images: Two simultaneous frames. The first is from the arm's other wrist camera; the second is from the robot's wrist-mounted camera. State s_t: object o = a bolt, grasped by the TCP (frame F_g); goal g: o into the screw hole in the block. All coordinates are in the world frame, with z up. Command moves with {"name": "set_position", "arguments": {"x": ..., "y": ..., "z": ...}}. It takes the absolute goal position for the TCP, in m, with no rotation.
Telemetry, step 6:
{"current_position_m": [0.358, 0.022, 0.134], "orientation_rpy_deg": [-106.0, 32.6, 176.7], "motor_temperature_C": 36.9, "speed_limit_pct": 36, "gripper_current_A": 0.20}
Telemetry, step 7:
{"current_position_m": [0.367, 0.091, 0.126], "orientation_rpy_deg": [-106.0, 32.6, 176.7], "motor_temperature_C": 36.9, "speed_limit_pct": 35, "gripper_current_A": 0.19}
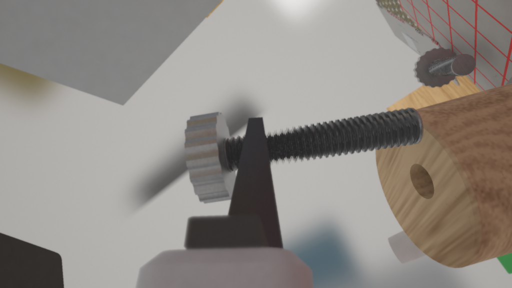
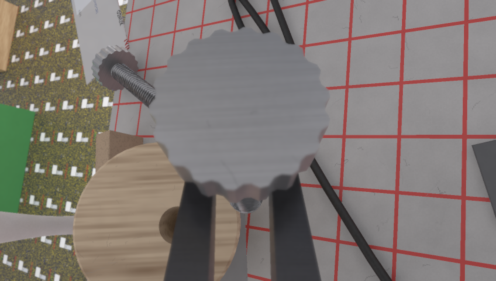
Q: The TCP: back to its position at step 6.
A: {"name": "set_position", "arguments": {"x": 0.358, "y": 0.022, "z": 0.134}}
